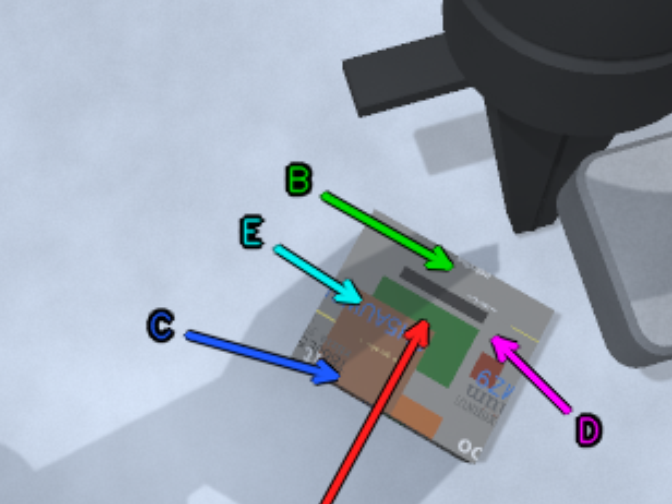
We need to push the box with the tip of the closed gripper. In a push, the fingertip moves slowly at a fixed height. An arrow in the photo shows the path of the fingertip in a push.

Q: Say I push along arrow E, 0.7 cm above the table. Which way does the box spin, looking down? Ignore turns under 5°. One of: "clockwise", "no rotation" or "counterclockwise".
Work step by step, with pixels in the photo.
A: The push goes from [277, 248] to [357, 299].
In the photo, it goes mostly right.
The center of mass is at [418, 336].
The push's line passes through the center of mass.
Pushing right, through the center of mass, slides it with almost no turn.
Answer: no rotation
